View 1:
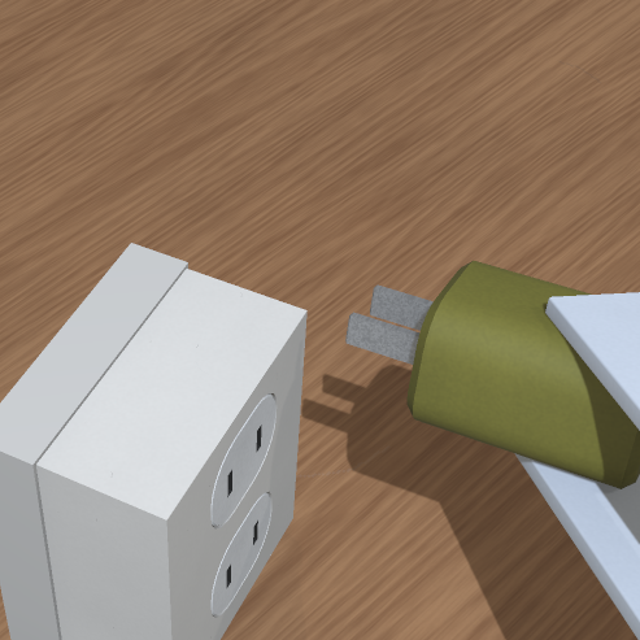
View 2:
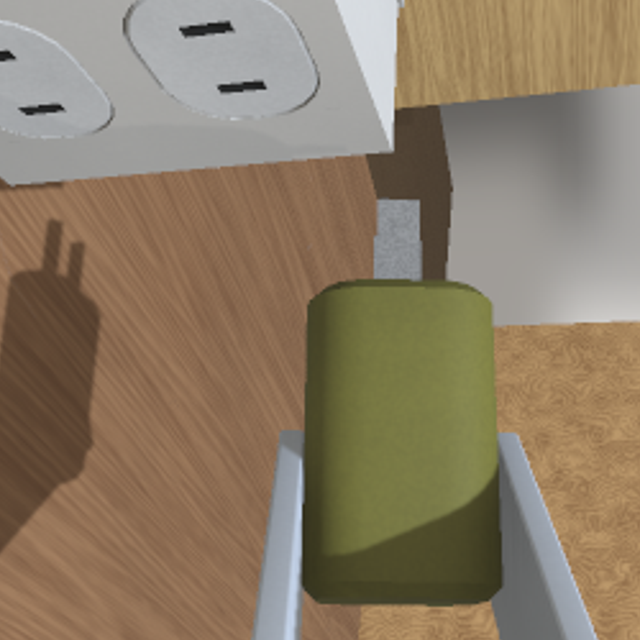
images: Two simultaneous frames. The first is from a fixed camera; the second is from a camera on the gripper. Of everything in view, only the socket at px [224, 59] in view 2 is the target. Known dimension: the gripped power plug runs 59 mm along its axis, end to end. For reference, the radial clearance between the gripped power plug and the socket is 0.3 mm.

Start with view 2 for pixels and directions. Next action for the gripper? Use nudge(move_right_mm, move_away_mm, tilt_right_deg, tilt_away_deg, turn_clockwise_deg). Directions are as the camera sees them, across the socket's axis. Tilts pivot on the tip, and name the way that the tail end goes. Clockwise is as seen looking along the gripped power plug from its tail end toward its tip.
nudge(-25.9, -24.4, -2, 0, -15)
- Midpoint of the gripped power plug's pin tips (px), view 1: (360, 313)
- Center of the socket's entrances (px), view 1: (244, 460)
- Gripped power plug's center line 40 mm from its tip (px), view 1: (561, 375)
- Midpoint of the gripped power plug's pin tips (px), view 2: (395, 219)
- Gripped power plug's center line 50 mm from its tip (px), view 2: (397, 540)
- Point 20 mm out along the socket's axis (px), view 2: (212, 196)
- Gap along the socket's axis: 9.6 mm
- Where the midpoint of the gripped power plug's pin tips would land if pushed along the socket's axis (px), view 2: (397, 164)
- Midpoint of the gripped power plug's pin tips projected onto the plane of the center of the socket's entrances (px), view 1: (315, 297)

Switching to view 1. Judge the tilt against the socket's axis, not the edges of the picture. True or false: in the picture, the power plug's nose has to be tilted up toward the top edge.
True

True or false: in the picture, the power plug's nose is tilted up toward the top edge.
False
